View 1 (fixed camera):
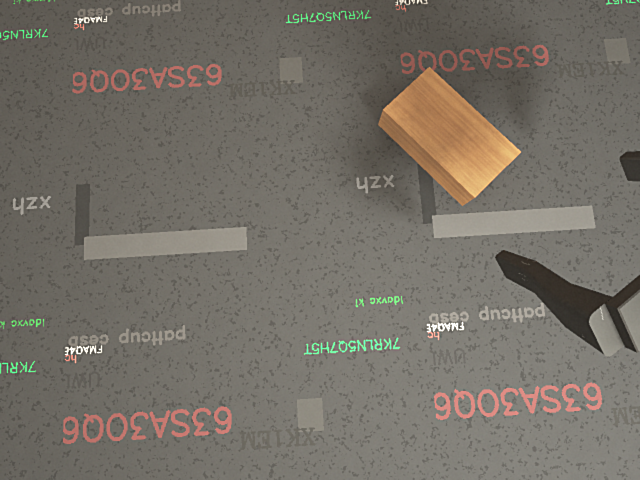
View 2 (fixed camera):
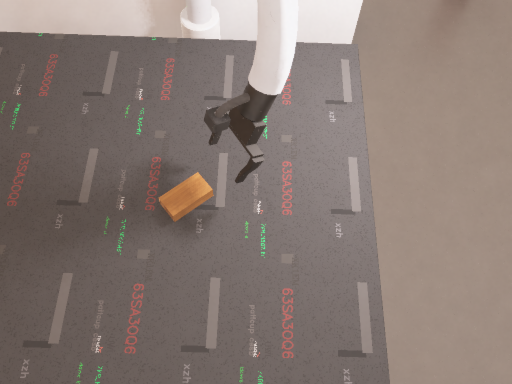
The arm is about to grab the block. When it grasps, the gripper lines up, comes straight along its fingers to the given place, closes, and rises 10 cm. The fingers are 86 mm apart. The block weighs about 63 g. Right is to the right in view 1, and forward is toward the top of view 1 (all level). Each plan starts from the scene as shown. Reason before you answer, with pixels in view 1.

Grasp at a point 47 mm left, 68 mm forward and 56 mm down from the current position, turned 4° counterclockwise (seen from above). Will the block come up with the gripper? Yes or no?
Open fingertips: (405, 176) and (491, 102)
Their height above the table: 15 mm
Way in: clear.
The fingers overlap it by 15 mm from their tips.
Width at the pads: 47 mm
Once gripped, the pads press on it head-on.
Weight: about 63 g
Center of mass: (446, 137)
The pads can hold that.
Answer: Yes

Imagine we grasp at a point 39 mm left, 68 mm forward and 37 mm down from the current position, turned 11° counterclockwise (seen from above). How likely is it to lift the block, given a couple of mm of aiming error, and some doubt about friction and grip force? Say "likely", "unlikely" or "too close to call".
Open fingertips: (428, 174) and (507, 83)
Their height above the table: 34 mm
Way in: clear.
Between the pads: nothing. They close 6 mm short of it.
Answer: unlikely

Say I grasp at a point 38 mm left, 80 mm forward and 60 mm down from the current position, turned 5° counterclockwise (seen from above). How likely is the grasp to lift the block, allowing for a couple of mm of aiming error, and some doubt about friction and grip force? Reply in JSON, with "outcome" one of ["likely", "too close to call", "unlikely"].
Open fingertips: (417, 162) and (500, 88)
Their height above the table: 12 mm
Way in: clear.
The fingers overlap it by 19 mm from their tips.
Width at the pads: 46 mm
Once gripped, the pads press on it head-on.
Weight: about 63 g
Center of mass: (446, 137)
The pads can hold that.
Answer: {"outcome": "likely"}

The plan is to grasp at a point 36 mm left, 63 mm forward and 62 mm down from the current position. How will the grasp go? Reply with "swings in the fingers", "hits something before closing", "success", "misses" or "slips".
Open fingertips: (416, 182) and (505, 114)
Their height above the table: 10 mm
Way in: clear.
The fingers overlap it by 21 mm from their tips.
Width at the pads: 50 mm
Once gripped, the pads press on it about 5° from head-on.
Weight: about 63 g
Center of mass: (446, 137)
The pads can hold that.
Answer: success

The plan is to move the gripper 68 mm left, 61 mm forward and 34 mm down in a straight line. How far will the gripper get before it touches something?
Path of the gripper's tip: (567, 214) to (427, 136)
Height above the table: 72 mm to 37 mm
Nothing is in the way.
Answer: All the way
